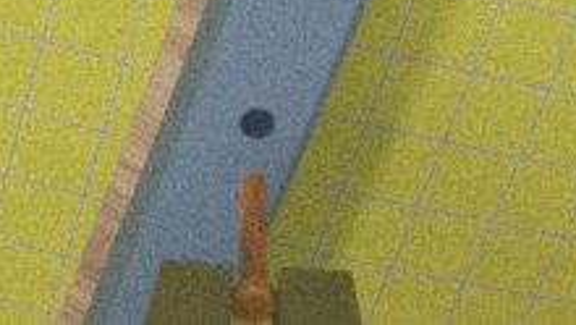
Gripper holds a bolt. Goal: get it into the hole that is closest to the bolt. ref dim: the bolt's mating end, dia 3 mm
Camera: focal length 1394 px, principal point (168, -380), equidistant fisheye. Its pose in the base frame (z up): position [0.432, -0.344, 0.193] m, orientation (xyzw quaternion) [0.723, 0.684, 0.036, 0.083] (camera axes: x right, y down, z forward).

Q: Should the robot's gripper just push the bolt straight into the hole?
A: Yes. It's lined up and straight, so guide it straight in.

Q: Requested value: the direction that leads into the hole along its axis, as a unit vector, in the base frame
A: [0.00, 0.00, -1.00]

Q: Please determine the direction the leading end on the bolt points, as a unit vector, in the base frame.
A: [-0.01, -0.01, -1.00]

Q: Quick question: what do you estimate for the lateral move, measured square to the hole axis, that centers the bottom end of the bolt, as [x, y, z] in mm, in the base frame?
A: [0.3, 0.3, 0.0]

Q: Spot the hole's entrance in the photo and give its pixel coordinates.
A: (257, 123)

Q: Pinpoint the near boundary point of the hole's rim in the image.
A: (257, 108)

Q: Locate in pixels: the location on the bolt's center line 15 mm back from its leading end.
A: (253, 257)

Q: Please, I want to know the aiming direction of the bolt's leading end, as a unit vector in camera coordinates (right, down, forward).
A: [0.06, -0.18, 0.98]

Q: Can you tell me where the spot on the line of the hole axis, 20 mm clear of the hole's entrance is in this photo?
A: (256, 213)

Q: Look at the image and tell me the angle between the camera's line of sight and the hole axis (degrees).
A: 30.5

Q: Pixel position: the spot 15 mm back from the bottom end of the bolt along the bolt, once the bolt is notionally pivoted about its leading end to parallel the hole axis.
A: (252, 257)

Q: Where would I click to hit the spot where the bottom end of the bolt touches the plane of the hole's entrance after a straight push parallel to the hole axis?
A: (254, 121)

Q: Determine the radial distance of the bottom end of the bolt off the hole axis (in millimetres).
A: 0.4
